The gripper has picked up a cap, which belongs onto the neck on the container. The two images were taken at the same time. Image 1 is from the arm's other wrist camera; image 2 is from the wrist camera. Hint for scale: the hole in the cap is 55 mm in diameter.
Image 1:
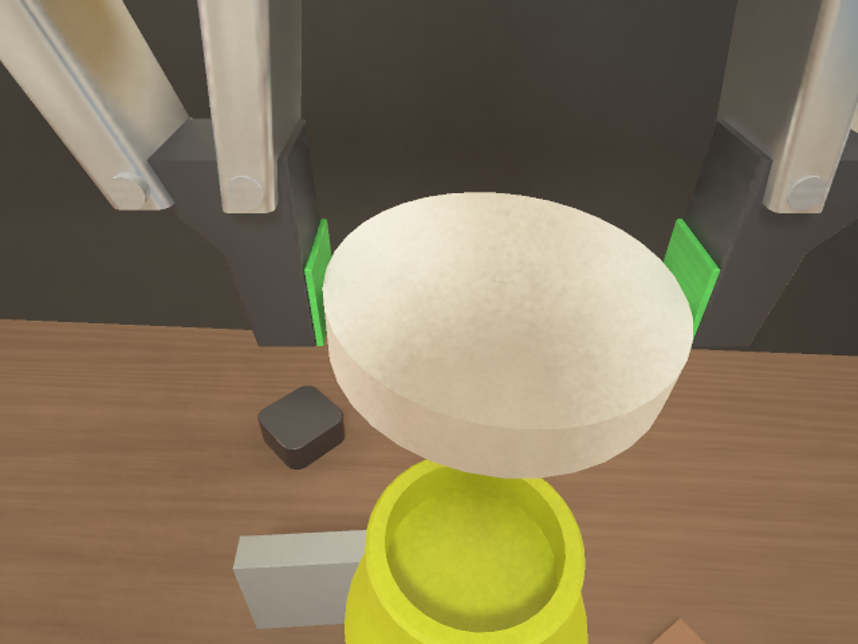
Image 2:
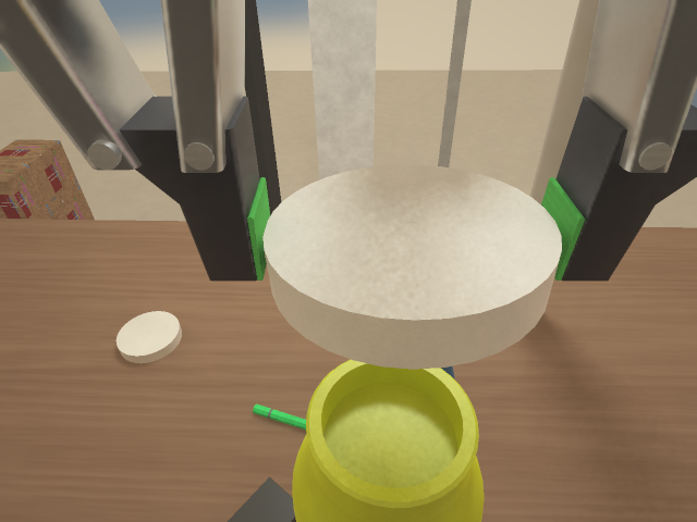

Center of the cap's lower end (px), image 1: [496, 332]
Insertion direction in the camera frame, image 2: [0.02, 0.78, 0.62]
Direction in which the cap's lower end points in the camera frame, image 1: [-0.05, 0.74, 0.67]
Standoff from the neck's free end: 63.1 mm
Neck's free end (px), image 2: [391, 416]
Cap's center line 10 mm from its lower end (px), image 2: [406, 228]
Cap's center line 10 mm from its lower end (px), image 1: [504, 289]
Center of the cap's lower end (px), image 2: [405, 266]
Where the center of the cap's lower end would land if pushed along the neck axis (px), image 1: [473, 527]
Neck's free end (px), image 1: [474, 537]
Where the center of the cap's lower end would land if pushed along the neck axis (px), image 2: [392, 424]
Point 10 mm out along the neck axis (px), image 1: [477, 514]
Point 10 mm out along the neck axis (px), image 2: [392, 397]
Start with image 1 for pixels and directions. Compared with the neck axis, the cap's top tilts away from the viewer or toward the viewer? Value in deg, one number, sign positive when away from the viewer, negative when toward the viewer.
-3
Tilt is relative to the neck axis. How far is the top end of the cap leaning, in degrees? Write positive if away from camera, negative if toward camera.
-3°
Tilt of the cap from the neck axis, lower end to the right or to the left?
Left
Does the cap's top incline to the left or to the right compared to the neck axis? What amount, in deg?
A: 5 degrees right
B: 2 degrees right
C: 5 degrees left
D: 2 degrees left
B
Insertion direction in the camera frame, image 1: [-0.02, 0.78, 0.63]
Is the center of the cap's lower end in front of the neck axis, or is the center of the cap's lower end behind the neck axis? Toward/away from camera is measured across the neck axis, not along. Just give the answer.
Behind
